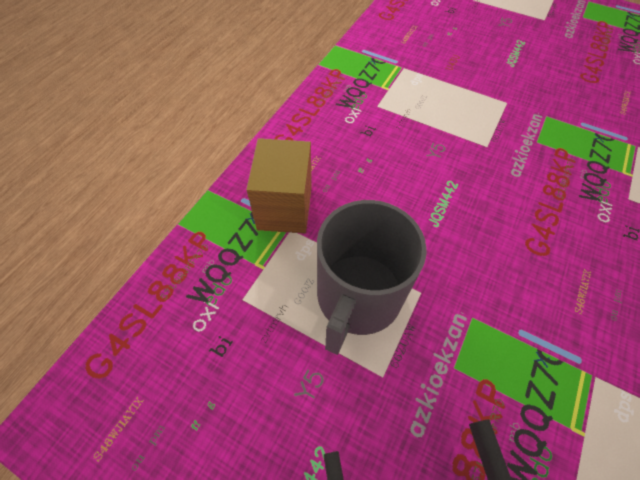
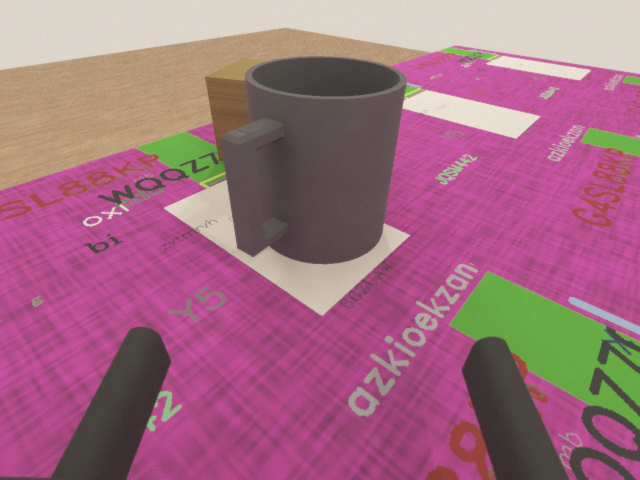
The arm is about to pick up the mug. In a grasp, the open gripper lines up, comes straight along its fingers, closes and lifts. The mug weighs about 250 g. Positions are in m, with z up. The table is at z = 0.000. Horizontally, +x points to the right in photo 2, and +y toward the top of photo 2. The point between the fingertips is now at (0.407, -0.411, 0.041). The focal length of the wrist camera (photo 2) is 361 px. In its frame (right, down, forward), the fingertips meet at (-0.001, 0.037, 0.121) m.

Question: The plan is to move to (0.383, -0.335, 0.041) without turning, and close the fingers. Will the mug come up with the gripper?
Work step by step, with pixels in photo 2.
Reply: Open fingertips: (167, 215) and (368, 221)
Their height above the table: 0.041 m
Way in: clear.
The fingers overlap it by 0.005 m from their tips.
They only catch its edge, so the first finger pushes it aside.
Answer: No
